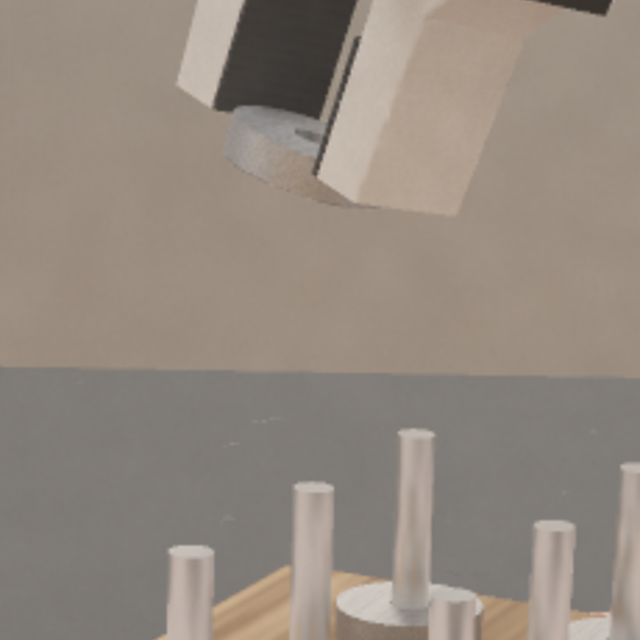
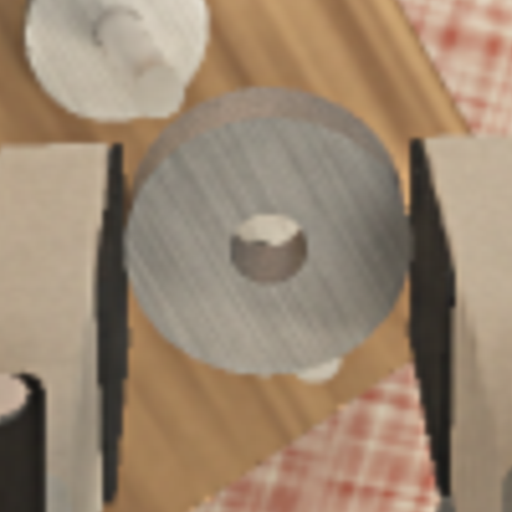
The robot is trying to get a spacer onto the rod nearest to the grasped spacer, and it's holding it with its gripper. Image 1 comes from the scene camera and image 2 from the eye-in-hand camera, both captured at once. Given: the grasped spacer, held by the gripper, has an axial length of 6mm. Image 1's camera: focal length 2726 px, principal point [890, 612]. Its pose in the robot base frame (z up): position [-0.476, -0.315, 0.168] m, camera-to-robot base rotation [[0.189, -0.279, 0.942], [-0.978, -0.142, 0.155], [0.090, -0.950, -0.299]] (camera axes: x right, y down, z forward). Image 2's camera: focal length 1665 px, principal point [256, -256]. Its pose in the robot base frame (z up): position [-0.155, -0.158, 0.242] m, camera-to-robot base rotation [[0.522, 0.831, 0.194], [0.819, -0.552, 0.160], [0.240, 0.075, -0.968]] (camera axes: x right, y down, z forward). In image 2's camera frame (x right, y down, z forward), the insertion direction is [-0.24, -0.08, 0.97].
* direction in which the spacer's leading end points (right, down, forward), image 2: [-0.02, -0.25, 0.97]
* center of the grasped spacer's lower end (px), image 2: [266, 212]
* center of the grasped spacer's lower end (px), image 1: [304, 176]
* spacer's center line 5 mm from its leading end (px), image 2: [268, 242]
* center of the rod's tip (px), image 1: [313, 487]
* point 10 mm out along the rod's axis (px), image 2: [175, 117]
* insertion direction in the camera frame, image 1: [-0.09, 0.95, 0.30]
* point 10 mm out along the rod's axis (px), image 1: [315, 425]
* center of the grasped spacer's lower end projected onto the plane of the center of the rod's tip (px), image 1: [296, 488]
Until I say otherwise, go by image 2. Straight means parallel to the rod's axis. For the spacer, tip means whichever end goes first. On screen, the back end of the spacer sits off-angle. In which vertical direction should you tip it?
Up
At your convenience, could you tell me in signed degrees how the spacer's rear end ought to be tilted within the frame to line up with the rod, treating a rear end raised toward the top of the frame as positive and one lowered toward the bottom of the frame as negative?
+10°
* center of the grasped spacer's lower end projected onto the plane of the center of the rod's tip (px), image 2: [166, 70]
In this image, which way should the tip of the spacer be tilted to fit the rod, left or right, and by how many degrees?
Left, 12 degrees
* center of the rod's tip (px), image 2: [158, 92]
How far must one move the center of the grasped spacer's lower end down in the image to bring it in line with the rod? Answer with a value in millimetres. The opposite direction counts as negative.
3
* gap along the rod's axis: 48 mm
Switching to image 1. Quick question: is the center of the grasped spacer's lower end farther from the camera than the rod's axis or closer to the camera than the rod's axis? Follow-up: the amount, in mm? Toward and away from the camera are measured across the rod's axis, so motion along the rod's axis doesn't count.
1 mm closer
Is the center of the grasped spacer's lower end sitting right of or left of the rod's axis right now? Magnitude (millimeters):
3 mm left
